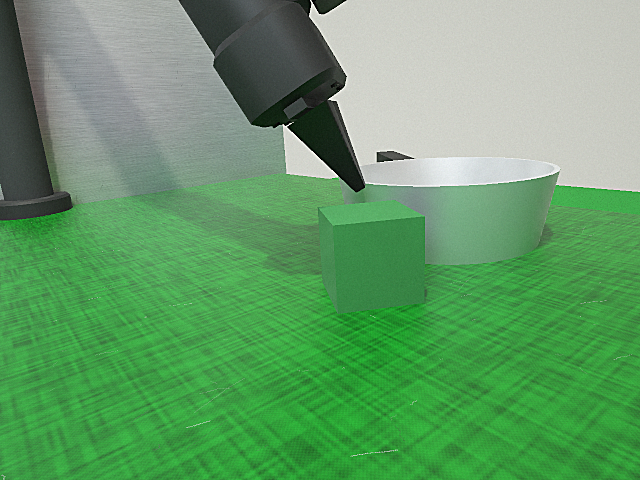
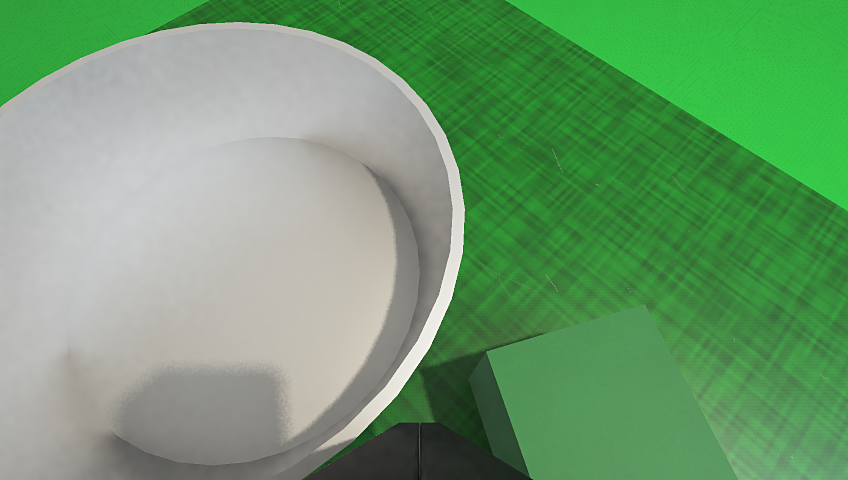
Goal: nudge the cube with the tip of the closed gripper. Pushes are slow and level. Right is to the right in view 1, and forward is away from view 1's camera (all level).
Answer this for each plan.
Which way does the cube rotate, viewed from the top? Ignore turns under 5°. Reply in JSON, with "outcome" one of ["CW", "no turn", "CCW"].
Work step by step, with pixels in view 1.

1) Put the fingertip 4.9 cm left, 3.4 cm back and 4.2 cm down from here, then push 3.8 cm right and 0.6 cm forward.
Center of mass: [368, 252]
Path: [285, 274] to [348, 267]
Looking along the push, its line passes 2.0 cm left of the center of mass.
Pushing on the left turns it clockwise.
Answer: {"outcome": "CW"}
